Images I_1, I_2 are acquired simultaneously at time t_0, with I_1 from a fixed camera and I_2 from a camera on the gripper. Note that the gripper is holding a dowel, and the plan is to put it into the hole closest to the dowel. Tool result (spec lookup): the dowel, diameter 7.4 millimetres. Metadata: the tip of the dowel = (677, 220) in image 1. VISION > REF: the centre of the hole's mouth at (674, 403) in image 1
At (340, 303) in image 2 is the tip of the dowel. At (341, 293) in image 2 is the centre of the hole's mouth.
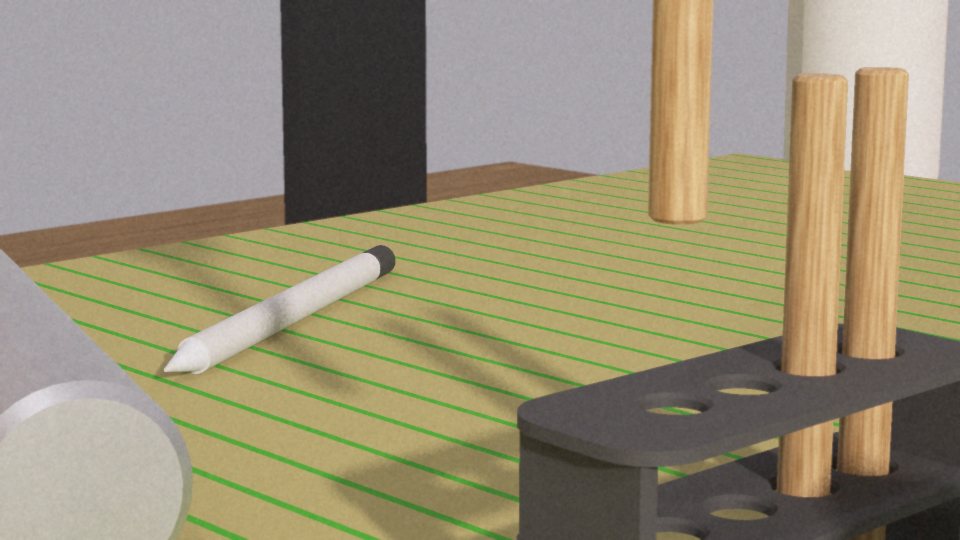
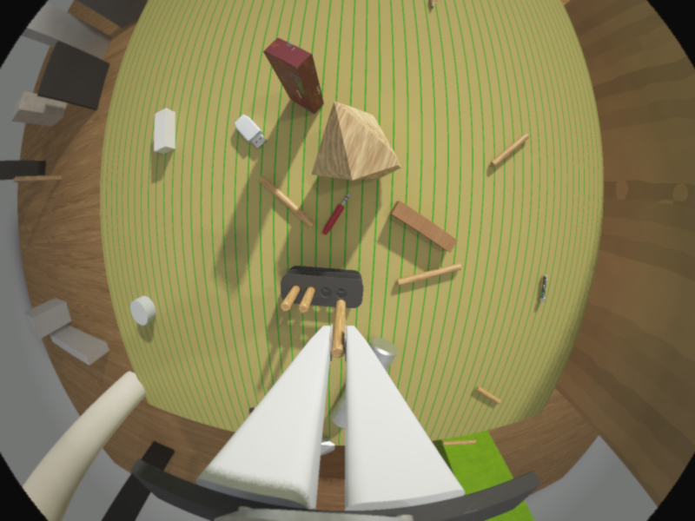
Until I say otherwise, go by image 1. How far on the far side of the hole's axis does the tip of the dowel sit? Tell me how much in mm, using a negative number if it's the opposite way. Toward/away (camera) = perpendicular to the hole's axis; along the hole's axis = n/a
0

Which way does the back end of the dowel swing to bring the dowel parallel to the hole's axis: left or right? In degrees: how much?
0°

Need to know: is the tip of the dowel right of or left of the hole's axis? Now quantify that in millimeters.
0 mm
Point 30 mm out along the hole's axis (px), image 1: (679, 171)
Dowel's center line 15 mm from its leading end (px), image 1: (680, 100)
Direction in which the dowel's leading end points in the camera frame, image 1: [0.00, 0.98, 0.21]
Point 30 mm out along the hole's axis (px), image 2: (340, 306)
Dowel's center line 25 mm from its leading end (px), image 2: (340, 317)
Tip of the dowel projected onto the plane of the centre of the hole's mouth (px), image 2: (341, 293)
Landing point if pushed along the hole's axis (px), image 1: (672, 403)

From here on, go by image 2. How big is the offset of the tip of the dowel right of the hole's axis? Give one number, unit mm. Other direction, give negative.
0
